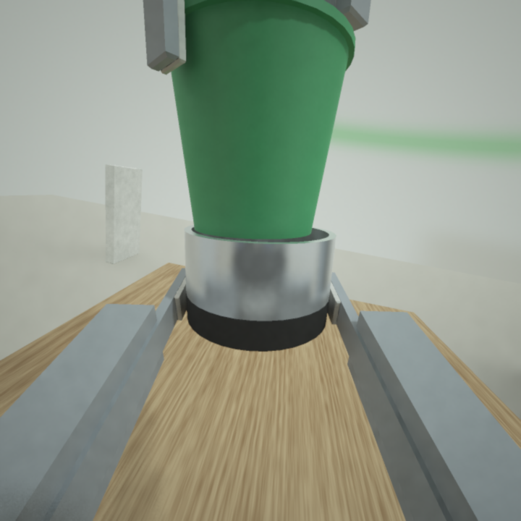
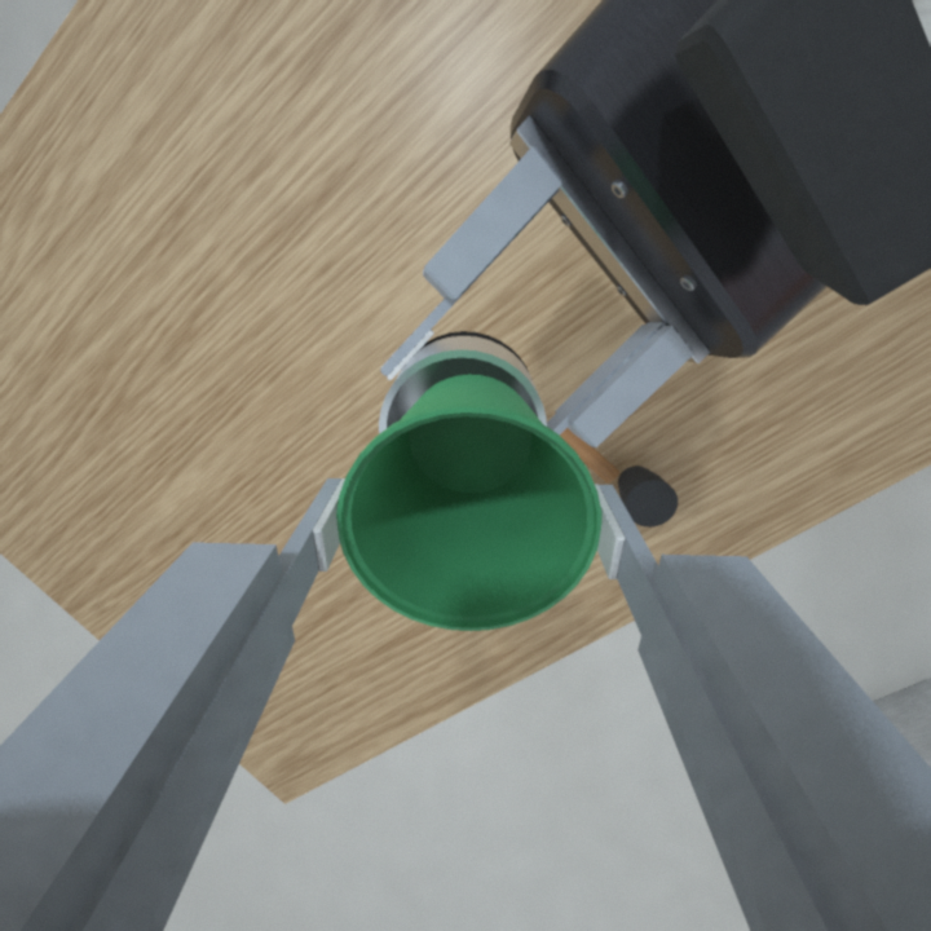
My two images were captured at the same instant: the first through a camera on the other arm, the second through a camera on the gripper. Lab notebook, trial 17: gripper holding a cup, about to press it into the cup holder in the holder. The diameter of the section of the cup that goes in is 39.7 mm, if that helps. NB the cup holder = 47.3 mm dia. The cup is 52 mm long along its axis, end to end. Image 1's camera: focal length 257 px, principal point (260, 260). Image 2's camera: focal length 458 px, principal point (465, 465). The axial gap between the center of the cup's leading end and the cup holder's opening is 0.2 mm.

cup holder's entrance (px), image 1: (260, 229)
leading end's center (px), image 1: (253, 229)
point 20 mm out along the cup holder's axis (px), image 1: (262, 169)
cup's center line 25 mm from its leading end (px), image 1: (255, 152)
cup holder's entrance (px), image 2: (462, 434)
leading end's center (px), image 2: (470, 437)
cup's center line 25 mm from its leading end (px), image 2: (469, 474)
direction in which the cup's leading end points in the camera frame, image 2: [0.02, -0.43, 0.90]
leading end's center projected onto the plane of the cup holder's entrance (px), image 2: (470, 437)
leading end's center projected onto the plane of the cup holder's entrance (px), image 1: (253, 229)

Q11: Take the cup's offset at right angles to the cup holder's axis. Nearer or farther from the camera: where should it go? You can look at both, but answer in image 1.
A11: farther

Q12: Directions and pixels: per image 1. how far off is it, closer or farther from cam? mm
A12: closer, 1.0 mm
